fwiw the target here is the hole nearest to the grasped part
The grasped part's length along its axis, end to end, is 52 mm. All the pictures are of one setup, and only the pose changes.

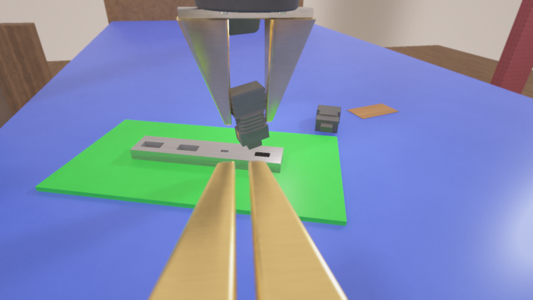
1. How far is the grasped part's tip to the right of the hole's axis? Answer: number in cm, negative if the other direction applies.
-0.67
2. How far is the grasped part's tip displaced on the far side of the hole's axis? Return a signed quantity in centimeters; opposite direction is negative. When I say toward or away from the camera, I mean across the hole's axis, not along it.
-0.11
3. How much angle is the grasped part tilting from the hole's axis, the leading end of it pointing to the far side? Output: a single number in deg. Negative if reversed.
+8
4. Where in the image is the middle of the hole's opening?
(262, 154)
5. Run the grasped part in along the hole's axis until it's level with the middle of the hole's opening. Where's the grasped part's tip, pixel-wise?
(254, 155)
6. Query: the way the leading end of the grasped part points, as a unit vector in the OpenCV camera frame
[0.11, 0.78, 0.61]

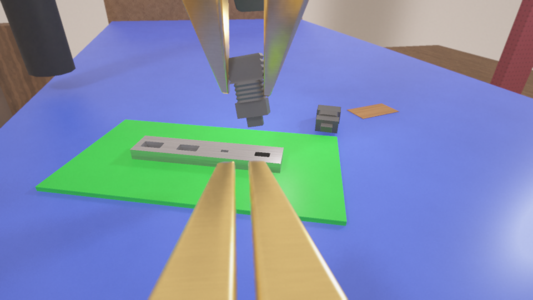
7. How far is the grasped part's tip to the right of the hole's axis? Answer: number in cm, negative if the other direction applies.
-0.52
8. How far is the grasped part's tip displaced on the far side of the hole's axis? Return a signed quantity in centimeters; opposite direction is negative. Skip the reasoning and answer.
-0.83
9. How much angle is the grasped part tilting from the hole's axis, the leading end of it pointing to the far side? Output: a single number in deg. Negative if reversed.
-15
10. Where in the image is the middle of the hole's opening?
(262, 154)
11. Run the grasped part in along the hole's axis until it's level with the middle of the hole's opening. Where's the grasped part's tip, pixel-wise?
(255, 159)
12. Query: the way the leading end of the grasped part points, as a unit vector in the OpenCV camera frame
[0.16, 0.95, 0.25]

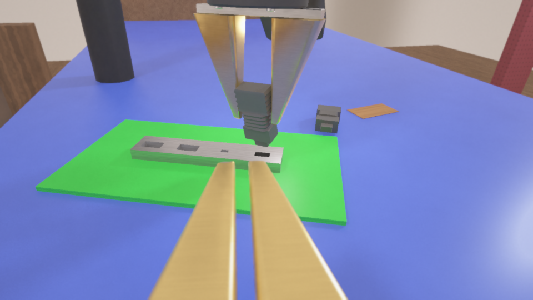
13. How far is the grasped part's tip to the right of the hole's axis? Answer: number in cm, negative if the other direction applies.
+0.04
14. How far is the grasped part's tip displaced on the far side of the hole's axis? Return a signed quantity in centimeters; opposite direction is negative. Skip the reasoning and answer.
+0.03
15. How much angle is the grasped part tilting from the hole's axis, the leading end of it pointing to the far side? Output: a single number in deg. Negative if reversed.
+9
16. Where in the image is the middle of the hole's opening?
(262, 154)
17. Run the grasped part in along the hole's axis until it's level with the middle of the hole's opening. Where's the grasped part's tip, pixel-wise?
(262, 154)
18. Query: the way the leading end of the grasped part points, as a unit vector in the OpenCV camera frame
[0.13, 0.77, 0.62]
